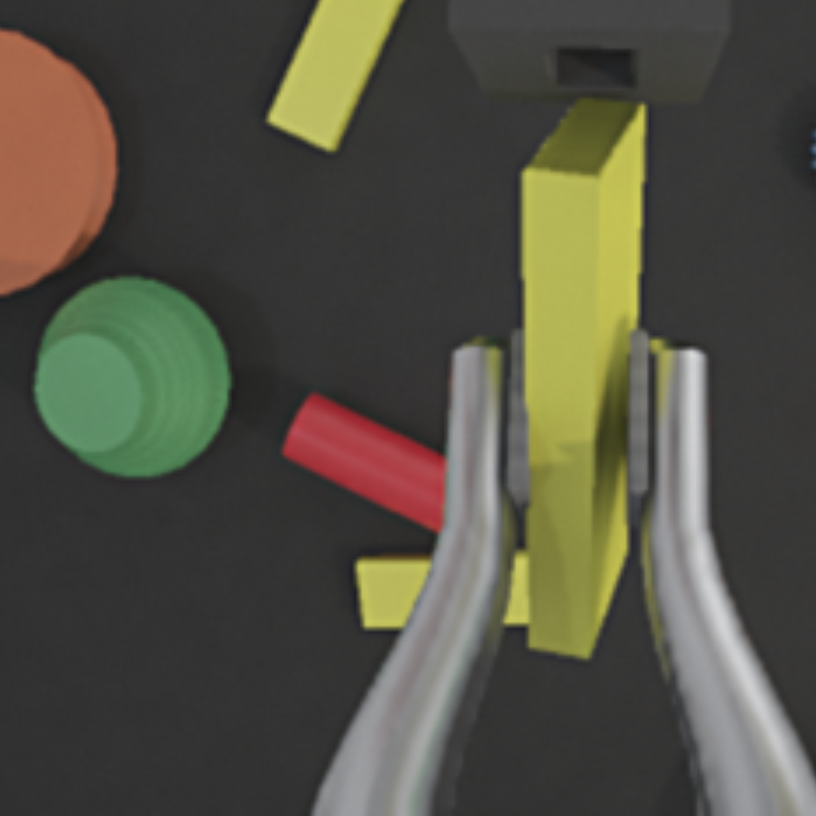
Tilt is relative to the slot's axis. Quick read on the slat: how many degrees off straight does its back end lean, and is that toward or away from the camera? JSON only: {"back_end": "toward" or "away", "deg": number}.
{"back_end": "away", "deg": 29}
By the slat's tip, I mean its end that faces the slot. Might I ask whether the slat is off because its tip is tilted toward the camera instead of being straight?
Yes
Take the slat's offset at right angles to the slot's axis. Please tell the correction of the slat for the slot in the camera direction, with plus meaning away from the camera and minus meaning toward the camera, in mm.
-4.4 mm
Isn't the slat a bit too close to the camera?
No
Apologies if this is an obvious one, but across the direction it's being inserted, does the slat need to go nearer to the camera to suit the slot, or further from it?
nearer
